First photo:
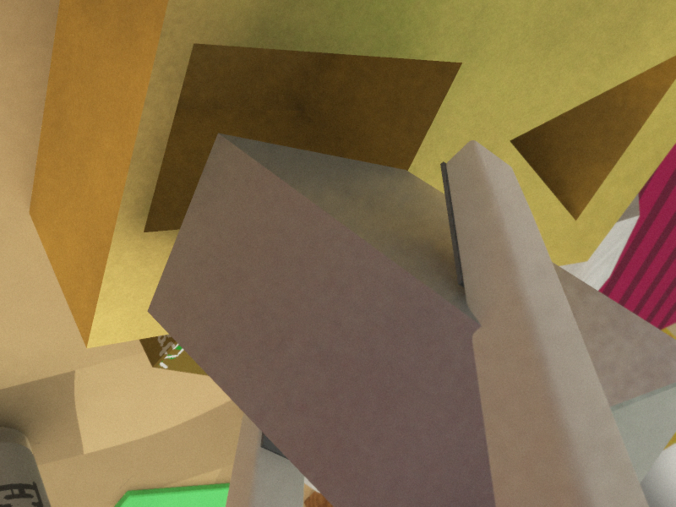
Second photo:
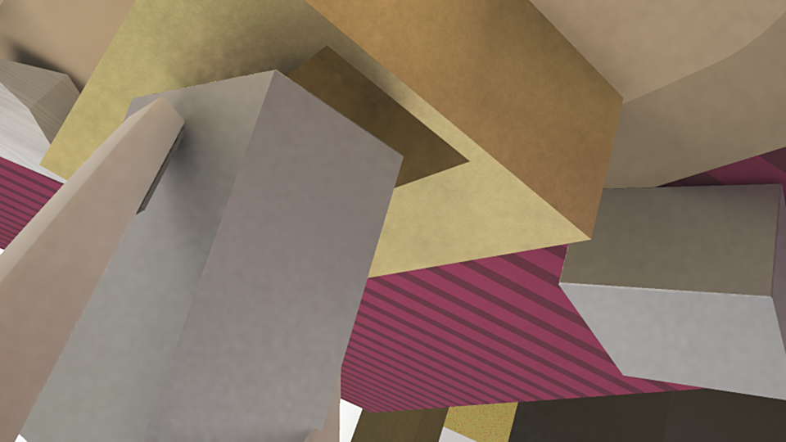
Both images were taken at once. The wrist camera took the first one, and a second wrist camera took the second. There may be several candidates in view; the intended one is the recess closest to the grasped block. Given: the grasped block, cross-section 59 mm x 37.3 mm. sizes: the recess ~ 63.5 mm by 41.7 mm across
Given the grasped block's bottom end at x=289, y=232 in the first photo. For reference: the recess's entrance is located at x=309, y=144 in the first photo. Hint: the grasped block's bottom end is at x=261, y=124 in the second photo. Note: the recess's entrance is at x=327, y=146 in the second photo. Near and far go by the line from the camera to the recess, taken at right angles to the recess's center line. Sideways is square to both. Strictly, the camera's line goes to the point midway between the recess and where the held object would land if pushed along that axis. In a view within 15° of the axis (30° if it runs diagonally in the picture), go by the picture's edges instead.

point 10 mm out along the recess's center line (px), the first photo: x=333, y=174
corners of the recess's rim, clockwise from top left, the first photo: x=193, y=43, x=462, y=62, x=387, y=211, x=143, y=232
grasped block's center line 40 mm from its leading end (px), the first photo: x=425, y=339
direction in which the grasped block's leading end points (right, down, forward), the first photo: [-0.66, -0.51, 0.55]
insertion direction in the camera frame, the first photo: [-0.49, -0.68, 0.55]
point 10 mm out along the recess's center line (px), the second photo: x=312, y=178
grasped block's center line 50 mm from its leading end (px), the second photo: x=187, y=332
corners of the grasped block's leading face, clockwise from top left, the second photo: x=135, y=97, x=275, y=69, x=401, y=153, x=252, y=158
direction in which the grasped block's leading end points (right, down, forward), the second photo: [0.28, -0.94, 0.22]
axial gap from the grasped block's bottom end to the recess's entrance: 6.9 mm
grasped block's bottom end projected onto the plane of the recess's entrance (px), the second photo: x=273, y=101
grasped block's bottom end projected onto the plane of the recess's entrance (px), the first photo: x=274, y=211
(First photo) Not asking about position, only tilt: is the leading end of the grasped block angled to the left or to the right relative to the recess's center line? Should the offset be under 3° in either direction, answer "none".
left
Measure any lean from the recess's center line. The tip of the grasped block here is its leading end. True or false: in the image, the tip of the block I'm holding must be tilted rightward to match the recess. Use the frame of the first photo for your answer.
True
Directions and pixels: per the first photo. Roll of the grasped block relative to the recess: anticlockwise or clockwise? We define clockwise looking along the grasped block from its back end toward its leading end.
clockwise
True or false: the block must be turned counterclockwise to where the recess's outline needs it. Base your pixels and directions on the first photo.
True
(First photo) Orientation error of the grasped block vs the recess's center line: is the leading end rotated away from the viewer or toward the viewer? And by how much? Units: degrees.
away, 1°
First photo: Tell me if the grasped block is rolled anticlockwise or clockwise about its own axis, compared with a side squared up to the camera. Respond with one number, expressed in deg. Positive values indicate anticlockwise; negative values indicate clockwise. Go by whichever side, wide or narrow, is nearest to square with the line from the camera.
22
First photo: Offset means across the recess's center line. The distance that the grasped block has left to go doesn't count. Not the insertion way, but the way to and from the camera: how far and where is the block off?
10.8 mm too far from the camera
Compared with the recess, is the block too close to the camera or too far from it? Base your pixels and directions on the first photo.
Too far
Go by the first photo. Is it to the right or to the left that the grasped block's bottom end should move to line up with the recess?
right
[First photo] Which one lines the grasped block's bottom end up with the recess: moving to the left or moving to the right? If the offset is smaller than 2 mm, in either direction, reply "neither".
right
